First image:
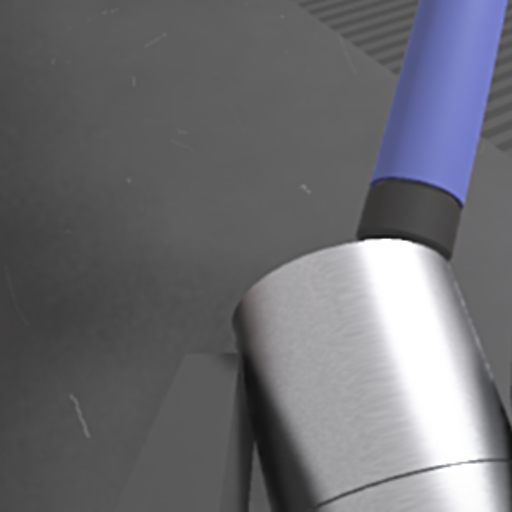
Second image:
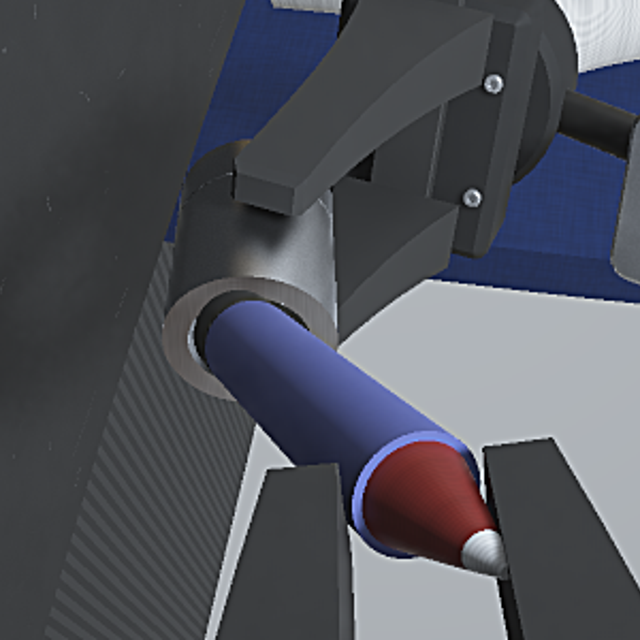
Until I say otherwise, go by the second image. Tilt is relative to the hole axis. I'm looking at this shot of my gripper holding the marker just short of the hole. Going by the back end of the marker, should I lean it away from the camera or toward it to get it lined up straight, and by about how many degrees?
Away from the camera, 29.8°

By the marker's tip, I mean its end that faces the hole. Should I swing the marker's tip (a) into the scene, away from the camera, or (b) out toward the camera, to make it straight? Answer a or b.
b

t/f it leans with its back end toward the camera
true

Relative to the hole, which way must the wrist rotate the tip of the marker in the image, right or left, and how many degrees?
Right, 16.4 degrees

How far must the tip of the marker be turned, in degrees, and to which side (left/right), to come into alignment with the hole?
16.4 degrees, right

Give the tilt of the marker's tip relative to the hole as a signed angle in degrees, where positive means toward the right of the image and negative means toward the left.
-16.4°

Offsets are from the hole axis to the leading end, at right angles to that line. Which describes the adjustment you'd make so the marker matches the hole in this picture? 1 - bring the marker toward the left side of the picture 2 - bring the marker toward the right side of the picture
2

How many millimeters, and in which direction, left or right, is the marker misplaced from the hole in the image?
2.6 mm, left

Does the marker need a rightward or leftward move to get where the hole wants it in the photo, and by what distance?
Rightward, 2.6 mm

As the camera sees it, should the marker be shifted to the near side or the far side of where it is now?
the far side
